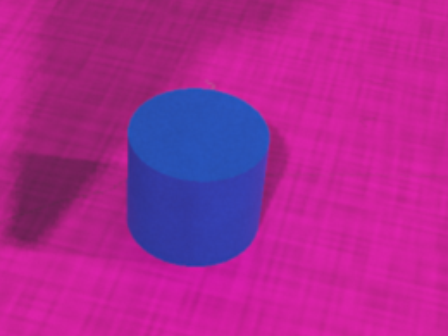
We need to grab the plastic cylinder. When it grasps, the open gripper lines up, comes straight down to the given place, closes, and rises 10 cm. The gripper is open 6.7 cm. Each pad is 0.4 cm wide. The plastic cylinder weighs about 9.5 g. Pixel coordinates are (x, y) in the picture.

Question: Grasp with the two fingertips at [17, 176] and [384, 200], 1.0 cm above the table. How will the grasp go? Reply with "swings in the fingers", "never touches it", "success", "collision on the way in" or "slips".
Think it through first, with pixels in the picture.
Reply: Way in: clear.
The fingers overlap it by 1.2 cm from their tips.
Width at the pads: 2.4 cm
Once gripped, the pads press on it about 5° from head-on.
Weight: about 9.5 g
Center of mass: [195, 176], 0.2 cm horizontally from the middle of where it's gripped
The pads can hold that.
Answer: success
